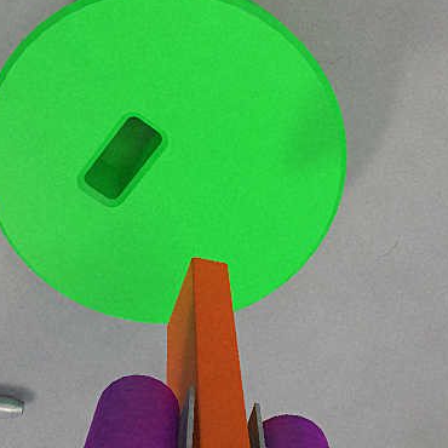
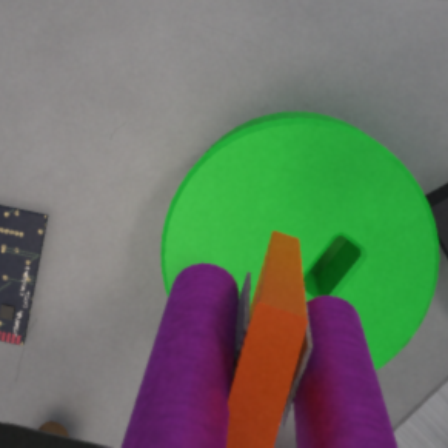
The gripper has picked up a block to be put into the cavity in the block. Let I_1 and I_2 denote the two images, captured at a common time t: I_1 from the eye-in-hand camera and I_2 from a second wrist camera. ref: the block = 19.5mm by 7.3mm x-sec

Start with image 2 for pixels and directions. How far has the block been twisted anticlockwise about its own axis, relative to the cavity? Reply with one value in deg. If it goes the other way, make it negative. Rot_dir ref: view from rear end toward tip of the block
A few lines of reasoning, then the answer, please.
Across its tip, its midline runs from (261, 267) to (289, 277)
Matched to the cavity, that would run from (264, 262) to (286, 282)
So it's rolled about 22° anticlockwise
Answer: 22
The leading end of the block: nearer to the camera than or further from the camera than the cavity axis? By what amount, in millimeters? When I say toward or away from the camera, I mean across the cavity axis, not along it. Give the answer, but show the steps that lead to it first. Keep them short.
Image 2: tip at (275, 272), cavity at (331, 270)
Image 1: tip at (196, 296), cavity at (121, 161)
Let g be the gap along the axis, d the offset away from image 2's camera, and s the offset to the right in image 2
s ≈ -15.9 mm
In image 2 it looks -2.8 mm out along the axis: 0.41 g + 0.91 d + 0.11 s = -2.8
In image 1 it looks 21.1 mm out along the axis: 0.37 g - 0.82 d + 0.44 s = 21.1
Solving: g = 36.7 mm, d = -17.7 mm
Answer: 17.7 mm nearer
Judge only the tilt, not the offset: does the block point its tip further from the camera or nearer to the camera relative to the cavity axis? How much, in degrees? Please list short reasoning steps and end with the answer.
If it were straight, the block would be seen about 24° from end-on
It's seen about 14° from end-on
Its rear end leans 24 - 14 = 10° nearer to the camera, so its tip points further from the camera
Answer: 10° further
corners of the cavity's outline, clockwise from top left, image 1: (131, 114), (165, 139), (113, 205), (79, 182)
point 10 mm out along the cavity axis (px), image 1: (116, 176)
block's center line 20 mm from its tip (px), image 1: (200, 380)
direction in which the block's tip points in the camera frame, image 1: [-0.06, -0.50, 0.87]
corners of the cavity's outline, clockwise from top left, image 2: (340, 234), (364, 253), (322, 306), (298, 287)
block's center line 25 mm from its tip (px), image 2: (271, 305)
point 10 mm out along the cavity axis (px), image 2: (335, 284)
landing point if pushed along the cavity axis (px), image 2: (275, 224)
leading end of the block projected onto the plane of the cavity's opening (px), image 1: (195, 215)
